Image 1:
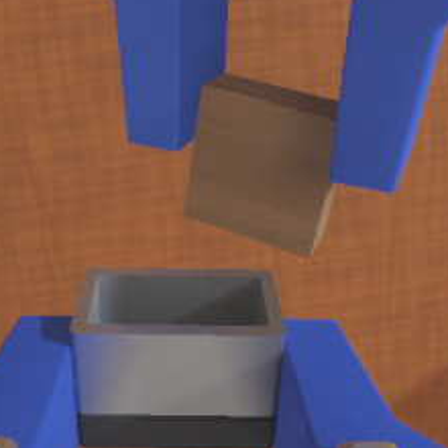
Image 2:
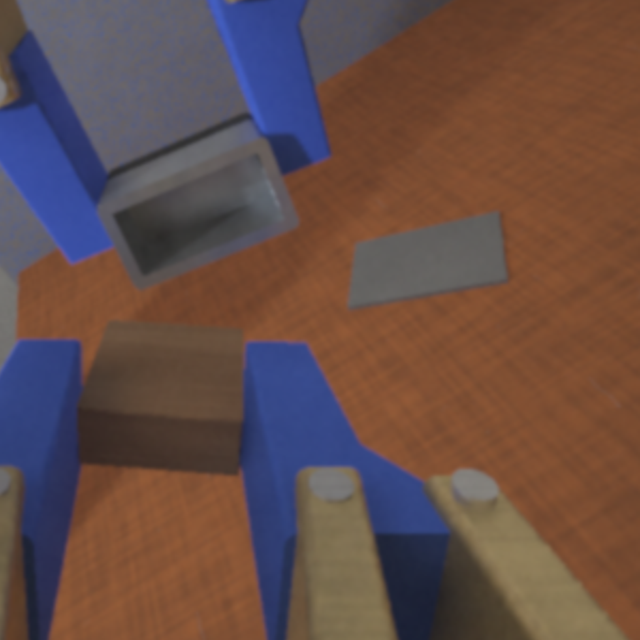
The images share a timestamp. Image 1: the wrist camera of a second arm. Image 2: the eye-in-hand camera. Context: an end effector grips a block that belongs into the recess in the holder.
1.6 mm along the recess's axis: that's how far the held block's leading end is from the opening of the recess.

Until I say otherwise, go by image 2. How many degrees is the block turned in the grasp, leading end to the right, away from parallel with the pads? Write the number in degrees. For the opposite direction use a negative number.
6

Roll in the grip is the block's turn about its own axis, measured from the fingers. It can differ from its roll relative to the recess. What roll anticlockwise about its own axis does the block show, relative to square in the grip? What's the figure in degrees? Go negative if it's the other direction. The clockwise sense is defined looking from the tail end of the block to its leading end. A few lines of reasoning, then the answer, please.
Across its leading end, its midline runs from (109, 343) to (241, 352)
Square in the fingers, that would run from (109, 343) to (241, 352)
So it's rolled about 0°
So: 0

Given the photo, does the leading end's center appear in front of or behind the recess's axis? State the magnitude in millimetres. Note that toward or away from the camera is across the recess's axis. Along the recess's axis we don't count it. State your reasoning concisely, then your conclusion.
Image 2: leading end at (175, 348), recess at (198, 216)
Image 1: leading end at (253, 225), recess at (178, 299)
Let g be the gap along the axis, d the offset away from image 2's camera, and s the offset to the right in image 2
s ≈ -5.4 mm
In image 2 it looks 23.2 mm out along the axis: 0.34 g + 0.94 d + 0.07 s = 23.2
In image 1 it looks 13.6 mm out along the axis: 0.81 g + 0.55 d + 0.2 s = 13.6
Solving: g = 1.4 mm, d = 24.6 mm
So: 24.6 mm behind

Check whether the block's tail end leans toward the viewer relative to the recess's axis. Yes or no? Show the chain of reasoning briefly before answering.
Leading end at (175, 348)
20 mm back along its center line: (162, 419)
If it were straight, that would be at (176, 415)
The difference has a component of 3.5 px away from the viewer
At about 5.48 px/mm, that's 3.5 / 5.48 = 0.6 mm
Its tail end leans asin(0.6 / 20) = 2° that way, so its leading end points toward the viewer
So: No

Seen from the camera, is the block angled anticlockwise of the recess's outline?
No

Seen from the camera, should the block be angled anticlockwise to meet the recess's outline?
Yes

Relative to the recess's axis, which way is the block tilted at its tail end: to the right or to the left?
Left

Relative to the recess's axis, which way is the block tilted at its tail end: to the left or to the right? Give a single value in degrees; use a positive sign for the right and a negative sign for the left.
-6
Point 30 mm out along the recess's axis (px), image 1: (181, 116)
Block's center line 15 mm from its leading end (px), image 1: (268, 151)
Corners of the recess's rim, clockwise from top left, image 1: (97, 274), (259, 277), (269, 326), (86, 323)
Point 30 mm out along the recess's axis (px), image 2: (208, 293)
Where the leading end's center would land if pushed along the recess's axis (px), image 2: (175, 343)
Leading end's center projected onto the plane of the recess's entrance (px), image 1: (252, 233)
